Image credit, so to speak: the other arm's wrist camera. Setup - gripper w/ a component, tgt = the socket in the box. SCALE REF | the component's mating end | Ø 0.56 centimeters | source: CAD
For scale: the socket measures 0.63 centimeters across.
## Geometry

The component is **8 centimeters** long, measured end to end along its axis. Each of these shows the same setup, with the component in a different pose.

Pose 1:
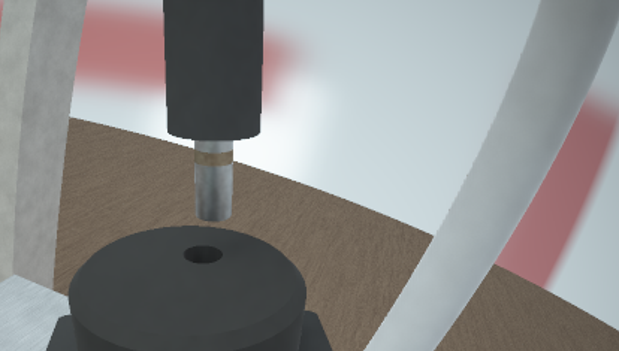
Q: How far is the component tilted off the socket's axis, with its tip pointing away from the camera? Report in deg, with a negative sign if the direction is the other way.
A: 0
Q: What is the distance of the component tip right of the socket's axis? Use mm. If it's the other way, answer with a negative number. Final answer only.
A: 2
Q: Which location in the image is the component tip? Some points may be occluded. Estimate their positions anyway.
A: (213, 214)
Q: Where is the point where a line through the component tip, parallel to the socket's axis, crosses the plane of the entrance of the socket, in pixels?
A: (212, 251)
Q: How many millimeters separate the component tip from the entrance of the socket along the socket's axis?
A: 6 mm

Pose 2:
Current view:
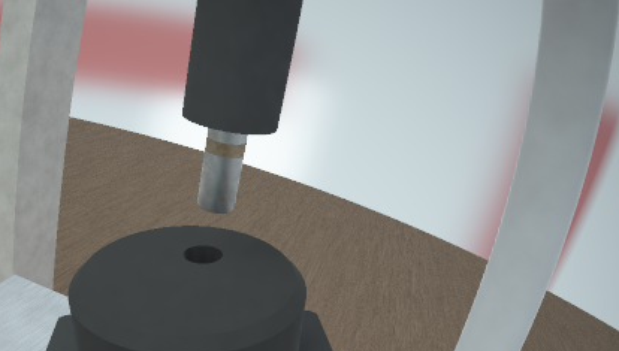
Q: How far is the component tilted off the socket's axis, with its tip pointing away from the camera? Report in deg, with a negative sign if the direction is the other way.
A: 2
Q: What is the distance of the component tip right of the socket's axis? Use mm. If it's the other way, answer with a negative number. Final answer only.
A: 2
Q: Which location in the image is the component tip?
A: (215, 205)
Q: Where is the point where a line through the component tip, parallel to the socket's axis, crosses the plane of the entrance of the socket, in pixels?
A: (214, 255)
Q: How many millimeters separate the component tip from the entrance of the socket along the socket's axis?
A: 8 mm

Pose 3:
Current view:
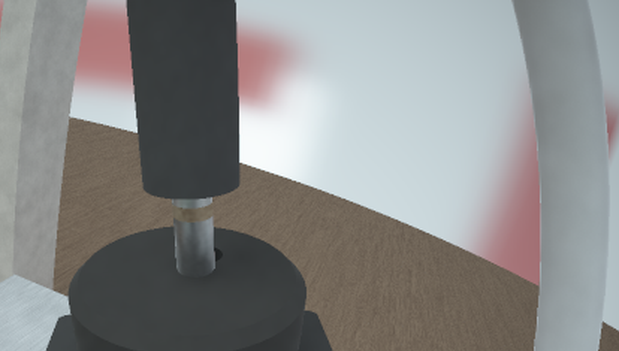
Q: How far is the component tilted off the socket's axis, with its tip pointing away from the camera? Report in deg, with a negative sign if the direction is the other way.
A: -1
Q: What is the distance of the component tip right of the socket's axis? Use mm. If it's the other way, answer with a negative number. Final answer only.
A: -1
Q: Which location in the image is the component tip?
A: (195, 268)
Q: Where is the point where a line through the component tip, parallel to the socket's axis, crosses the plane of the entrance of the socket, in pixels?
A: (195, 270)
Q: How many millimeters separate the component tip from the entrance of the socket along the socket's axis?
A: 0 mm

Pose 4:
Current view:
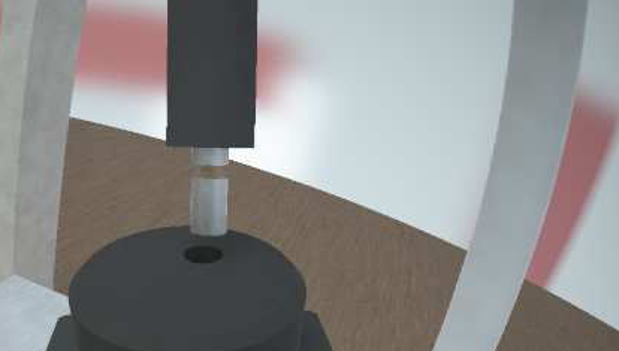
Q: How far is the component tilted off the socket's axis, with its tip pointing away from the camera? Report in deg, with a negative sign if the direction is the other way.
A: -14
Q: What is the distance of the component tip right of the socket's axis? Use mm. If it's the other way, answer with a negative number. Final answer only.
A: 1
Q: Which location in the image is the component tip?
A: (208, 232)
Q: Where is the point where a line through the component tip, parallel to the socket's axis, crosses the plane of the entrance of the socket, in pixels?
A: (208, 251)
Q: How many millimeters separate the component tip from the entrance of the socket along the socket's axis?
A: 3 mm
